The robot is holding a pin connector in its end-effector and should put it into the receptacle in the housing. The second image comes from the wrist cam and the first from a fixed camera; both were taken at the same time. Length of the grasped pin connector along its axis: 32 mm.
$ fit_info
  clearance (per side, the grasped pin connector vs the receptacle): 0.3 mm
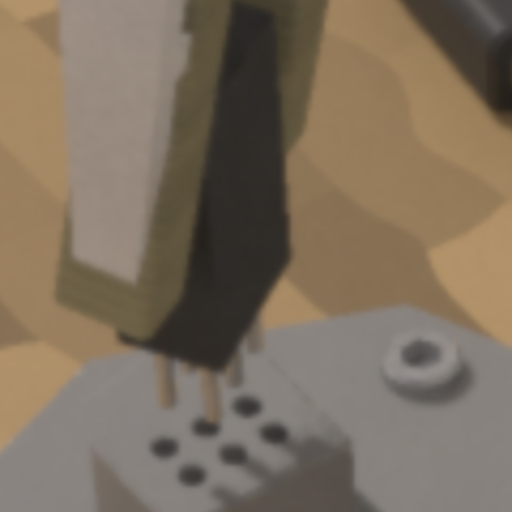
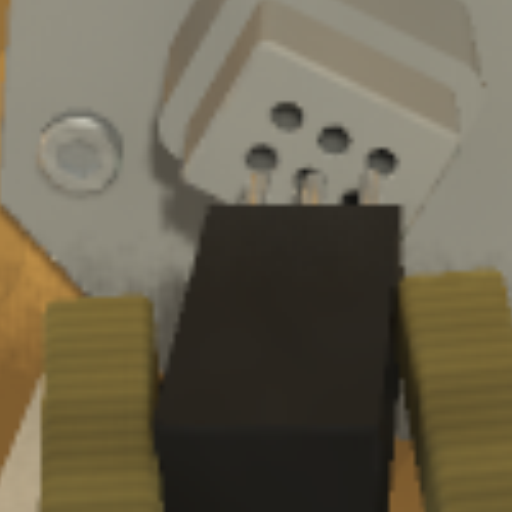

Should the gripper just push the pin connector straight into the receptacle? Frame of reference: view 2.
No. Swing the pin connector's tail end 5 degrees to the right, pivoting on its tip. Twist it 31 degrees clockwise, as seen from its tail end. Then push it straight in.
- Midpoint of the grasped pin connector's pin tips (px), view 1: [211, 374]
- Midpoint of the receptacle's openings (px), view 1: [220, 439]
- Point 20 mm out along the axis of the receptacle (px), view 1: [205, 229]
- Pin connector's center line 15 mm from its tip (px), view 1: [198, 227]
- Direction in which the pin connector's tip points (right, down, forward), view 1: [0.04, 0.65, 0.76]
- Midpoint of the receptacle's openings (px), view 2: [321, 162]
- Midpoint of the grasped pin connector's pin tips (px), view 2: [317, 204]
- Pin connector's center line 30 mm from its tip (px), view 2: [272, 473]
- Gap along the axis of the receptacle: 6.6 mm
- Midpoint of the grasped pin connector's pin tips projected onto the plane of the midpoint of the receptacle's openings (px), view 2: [317, 160]
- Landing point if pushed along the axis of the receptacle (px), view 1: [216, 441]
